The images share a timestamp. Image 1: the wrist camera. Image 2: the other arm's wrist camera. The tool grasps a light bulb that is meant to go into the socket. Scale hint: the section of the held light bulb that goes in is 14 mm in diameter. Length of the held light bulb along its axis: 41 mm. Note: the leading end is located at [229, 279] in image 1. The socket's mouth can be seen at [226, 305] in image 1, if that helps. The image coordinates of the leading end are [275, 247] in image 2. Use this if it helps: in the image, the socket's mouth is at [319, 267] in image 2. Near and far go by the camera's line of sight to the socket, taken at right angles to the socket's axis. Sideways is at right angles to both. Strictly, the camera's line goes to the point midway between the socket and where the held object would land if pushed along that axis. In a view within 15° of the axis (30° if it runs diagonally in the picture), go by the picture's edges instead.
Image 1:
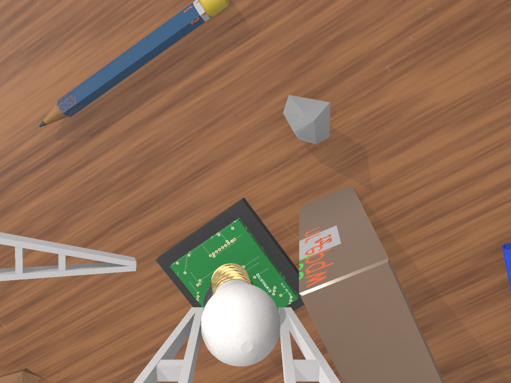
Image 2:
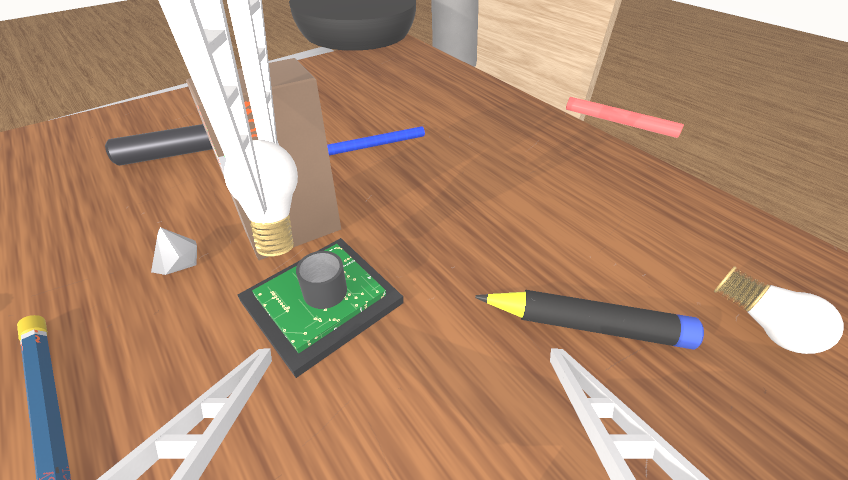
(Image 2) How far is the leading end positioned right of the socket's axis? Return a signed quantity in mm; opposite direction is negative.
-14

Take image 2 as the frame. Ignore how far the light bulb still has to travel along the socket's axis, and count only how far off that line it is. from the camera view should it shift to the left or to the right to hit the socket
to the right
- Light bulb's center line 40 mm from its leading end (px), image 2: [256, 143]

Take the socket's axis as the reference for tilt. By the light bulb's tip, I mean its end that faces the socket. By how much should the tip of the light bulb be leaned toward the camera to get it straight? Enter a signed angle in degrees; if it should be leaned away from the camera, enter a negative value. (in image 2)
-14°

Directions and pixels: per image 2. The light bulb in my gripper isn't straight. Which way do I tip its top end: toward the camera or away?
Toward the camera.
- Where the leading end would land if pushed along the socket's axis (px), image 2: [280, 263]
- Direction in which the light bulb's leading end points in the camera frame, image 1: [-0.17, -0.26, 0.95]

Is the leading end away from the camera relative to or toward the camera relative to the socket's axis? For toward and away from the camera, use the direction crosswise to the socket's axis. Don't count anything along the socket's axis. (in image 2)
Away

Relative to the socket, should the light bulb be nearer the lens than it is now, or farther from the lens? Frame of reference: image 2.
Nearer
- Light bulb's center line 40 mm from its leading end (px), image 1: [246, 345]
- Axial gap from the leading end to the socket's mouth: 9 mm
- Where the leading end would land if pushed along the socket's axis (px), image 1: [233, 269]
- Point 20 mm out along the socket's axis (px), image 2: [310, 230]

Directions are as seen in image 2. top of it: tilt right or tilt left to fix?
left

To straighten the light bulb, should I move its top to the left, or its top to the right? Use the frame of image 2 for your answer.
Top to the left

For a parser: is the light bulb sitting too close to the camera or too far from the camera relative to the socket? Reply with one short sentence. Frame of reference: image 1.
It is too close to the camera.

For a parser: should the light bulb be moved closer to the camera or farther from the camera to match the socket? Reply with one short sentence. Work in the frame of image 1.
It should be moved farther from the camera.
